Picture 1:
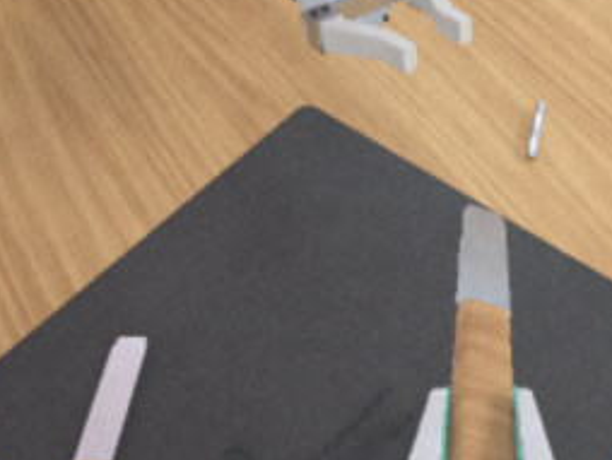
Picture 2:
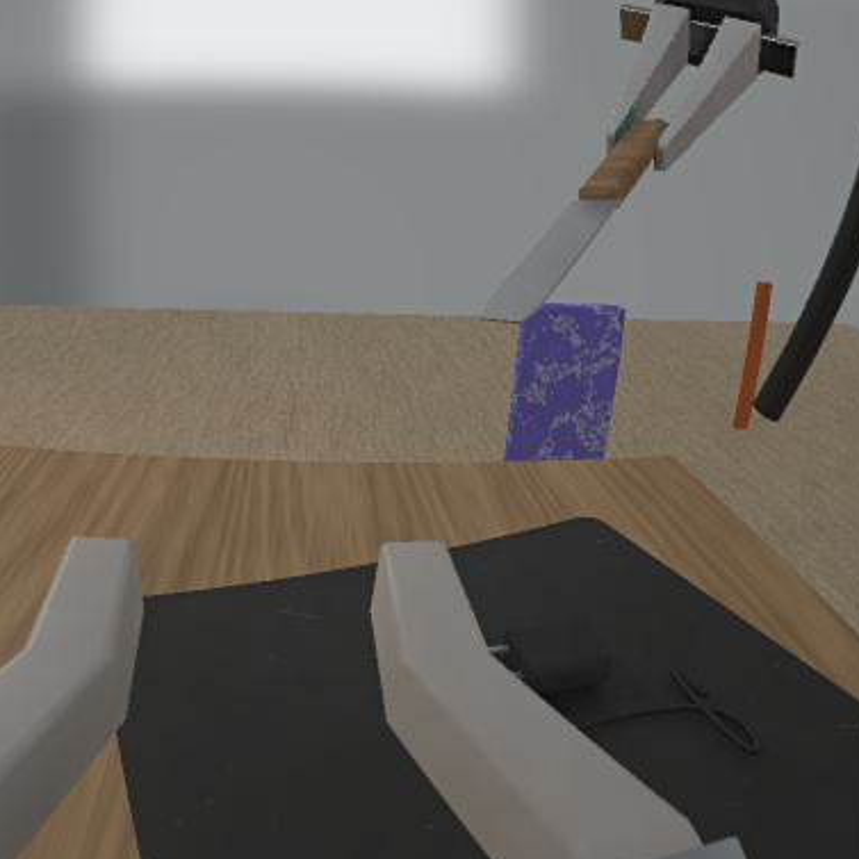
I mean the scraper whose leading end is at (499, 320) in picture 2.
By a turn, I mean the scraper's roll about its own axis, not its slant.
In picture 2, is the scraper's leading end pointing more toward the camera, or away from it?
toward
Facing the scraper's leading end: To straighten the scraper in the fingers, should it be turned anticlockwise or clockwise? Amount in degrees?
19.9° clockwise
